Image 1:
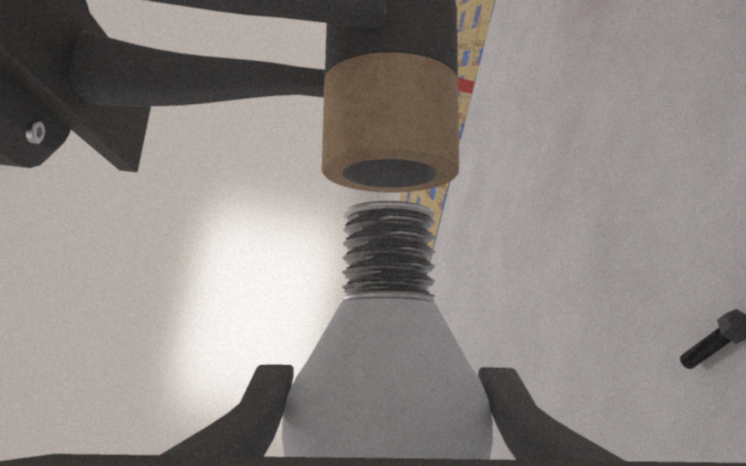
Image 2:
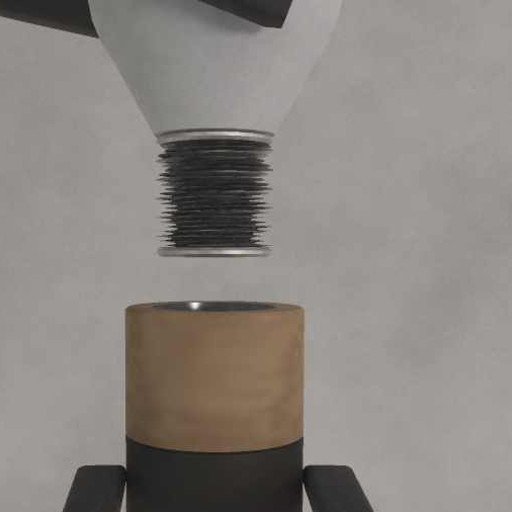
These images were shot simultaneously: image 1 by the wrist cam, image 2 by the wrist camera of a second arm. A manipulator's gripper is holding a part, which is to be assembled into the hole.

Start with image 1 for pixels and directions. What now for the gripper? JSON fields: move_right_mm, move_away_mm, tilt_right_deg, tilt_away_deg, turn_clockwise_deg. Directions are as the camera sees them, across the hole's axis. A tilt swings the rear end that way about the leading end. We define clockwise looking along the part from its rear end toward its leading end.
{"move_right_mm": 0.1, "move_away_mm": 0.0, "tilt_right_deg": 0, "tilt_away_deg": 0, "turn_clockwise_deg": 0}
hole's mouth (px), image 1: (390, 174)
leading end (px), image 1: (389, 211)
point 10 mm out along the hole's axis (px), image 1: (389, 226)
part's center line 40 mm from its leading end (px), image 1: (386, 439)
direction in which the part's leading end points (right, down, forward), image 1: [0.01, -0.98, 0.22]
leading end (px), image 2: (214, 256)
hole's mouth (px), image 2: (214, 306)
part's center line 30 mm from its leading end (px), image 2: (214, 41)
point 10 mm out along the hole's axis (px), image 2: (214, 236)
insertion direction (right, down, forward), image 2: [0.00, 1.00, 0.07]
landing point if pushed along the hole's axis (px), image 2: (214, 306)
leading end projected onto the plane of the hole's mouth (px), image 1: (389, 174)
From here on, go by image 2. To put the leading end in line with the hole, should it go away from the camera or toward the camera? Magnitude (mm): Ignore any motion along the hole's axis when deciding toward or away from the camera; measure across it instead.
away, 0.1 mm
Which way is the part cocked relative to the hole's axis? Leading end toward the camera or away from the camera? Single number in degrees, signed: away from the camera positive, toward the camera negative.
0
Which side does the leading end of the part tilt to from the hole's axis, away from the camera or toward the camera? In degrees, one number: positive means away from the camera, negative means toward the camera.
0
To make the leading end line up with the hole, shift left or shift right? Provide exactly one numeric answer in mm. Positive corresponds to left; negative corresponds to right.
0.0
